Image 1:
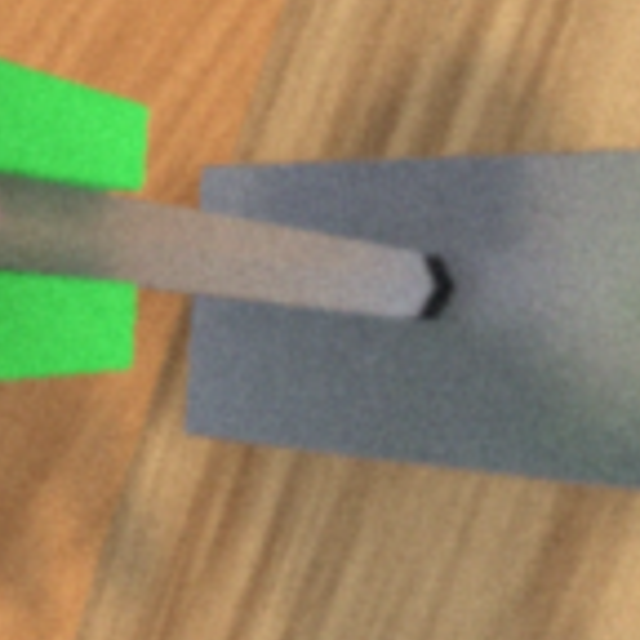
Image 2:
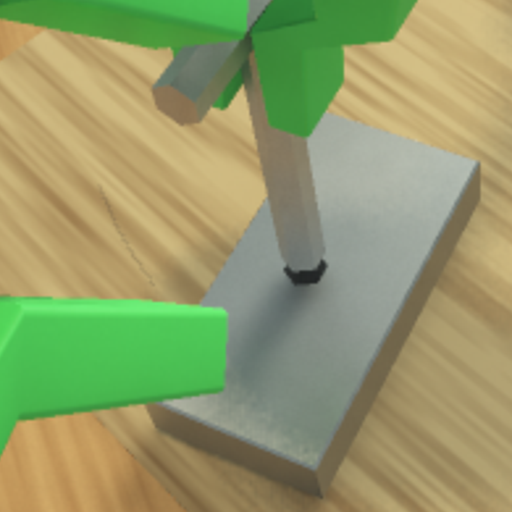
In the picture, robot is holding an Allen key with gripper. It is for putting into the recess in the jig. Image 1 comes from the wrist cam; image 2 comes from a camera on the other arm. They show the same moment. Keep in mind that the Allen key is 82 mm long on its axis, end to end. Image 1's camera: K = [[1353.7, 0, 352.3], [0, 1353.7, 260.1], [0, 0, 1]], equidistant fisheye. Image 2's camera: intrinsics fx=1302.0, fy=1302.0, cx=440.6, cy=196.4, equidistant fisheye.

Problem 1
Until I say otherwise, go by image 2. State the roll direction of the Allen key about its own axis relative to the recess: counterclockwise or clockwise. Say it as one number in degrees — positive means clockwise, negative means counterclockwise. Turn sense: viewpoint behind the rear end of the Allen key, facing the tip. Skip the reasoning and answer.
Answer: 0
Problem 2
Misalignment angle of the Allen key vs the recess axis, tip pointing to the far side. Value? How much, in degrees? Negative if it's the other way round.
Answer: -1
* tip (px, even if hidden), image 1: [404, 285]
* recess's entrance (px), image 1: [423, 287]
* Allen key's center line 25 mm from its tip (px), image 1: [286, 267]
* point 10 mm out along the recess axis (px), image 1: [380, 281]
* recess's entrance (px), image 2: [305, 268]
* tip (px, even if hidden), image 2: [303, 256]
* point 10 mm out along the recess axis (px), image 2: [300, 242]
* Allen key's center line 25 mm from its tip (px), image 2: [289, 185]
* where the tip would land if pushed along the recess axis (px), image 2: [306, 267]
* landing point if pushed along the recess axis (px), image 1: [423, 287]
